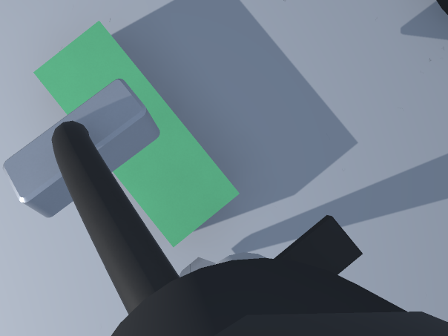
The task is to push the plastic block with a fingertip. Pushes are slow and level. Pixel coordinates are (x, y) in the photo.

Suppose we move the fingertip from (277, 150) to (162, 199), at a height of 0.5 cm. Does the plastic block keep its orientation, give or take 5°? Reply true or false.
false
